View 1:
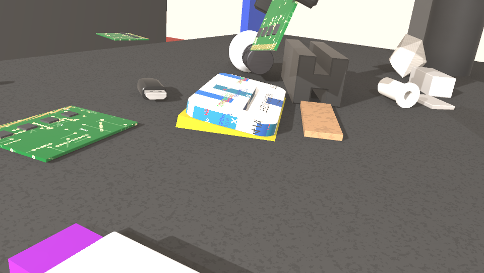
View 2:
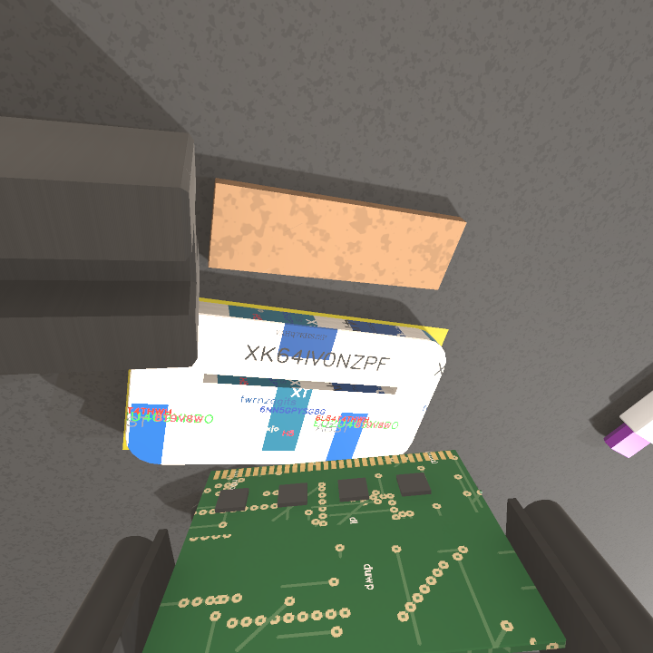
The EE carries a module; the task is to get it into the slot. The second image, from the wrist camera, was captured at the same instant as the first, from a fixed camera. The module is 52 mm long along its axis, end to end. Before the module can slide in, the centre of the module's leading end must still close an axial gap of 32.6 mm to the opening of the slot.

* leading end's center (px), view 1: (261, 50)
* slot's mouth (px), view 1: (252, 97)
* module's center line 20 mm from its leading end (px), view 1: (274, 22)
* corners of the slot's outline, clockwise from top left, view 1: (256, 86), (260, 87), (247, 111), (242, 109)
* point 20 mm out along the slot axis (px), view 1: (259, 69)
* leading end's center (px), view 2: (333, 462)
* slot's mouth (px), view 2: (307, 384)
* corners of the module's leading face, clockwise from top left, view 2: (215, 470), (450, 449), (450, 455), (216, 475)
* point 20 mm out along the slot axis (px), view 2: (322, 426)
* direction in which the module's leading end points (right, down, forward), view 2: [-0.03, -0.27, 0.96]
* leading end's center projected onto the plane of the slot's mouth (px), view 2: (307, 388)
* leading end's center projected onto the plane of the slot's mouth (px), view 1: (250, 97)

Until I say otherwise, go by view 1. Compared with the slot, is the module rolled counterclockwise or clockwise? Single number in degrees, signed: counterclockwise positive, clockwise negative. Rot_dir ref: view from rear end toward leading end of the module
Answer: 17.7

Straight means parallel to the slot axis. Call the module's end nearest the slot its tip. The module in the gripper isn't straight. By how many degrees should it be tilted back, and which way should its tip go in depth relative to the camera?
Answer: 14.9°, tip away from the camera

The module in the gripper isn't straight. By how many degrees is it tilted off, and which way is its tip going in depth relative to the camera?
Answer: 14.9°, tip toward the camera

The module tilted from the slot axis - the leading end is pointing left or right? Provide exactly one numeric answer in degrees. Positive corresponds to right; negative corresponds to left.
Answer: -10.9
